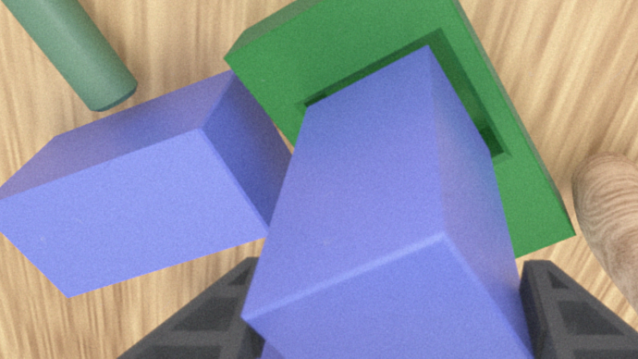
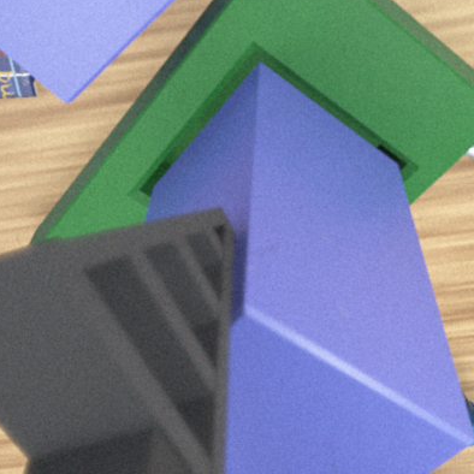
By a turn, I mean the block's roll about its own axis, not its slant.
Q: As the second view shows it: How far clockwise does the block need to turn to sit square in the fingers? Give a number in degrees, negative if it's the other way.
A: 30

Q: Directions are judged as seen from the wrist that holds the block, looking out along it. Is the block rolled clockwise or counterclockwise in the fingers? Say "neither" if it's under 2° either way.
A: counterclockwise

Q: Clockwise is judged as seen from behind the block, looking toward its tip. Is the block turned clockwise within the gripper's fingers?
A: no

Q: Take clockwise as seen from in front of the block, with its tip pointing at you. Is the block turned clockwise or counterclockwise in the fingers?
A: clockwise
